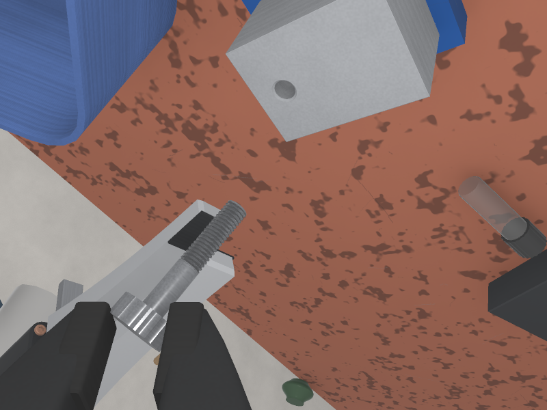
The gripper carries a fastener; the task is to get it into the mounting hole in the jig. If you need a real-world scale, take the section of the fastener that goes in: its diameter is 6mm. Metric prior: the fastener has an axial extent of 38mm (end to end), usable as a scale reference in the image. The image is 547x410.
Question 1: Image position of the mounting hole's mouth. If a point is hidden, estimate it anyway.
(284, 91)
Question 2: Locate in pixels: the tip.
(237, 207)
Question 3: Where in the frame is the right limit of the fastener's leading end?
(246, 215)
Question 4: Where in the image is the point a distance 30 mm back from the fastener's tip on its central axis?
(157, 303)
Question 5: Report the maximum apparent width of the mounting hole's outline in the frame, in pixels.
22 px
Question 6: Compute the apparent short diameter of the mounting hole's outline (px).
17 px
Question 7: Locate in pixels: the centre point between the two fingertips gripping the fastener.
(143, 315)
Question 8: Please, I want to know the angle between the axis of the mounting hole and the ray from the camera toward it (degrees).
38°
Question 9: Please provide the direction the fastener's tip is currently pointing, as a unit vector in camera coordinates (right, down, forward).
[0.57, -0.73, 0.38]
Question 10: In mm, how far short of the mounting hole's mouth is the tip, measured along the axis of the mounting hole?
47.3 mm
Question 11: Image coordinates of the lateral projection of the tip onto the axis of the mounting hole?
(232, 201)
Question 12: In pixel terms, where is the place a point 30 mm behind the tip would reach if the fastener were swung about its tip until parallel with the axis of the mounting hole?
(190, 309)
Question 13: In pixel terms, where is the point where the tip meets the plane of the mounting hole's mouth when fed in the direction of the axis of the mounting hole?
(288, 97)
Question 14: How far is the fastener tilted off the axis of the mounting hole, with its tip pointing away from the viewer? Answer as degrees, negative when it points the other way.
-17
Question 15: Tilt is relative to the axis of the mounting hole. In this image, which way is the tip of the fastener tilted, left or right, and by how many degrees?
Right, 14 degrees
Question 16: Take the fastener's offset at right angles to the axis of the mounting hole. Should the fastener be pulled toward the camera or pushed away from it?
pulled
